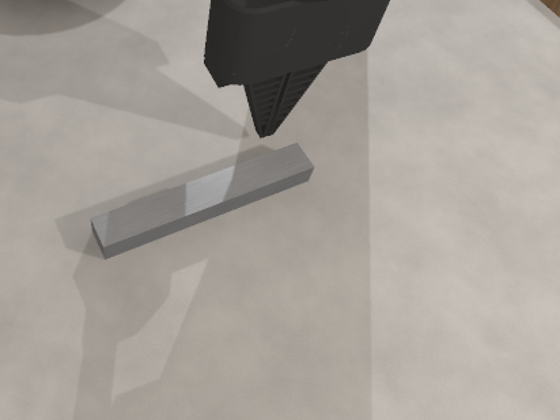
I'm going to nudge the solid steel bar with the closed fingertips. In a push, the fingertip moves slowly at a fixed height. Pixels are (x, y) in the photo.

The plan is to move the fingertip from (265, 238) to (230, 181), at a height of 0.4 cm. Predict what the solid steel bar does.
It slides, and turns counterclockwise by about 15° (seen from above).
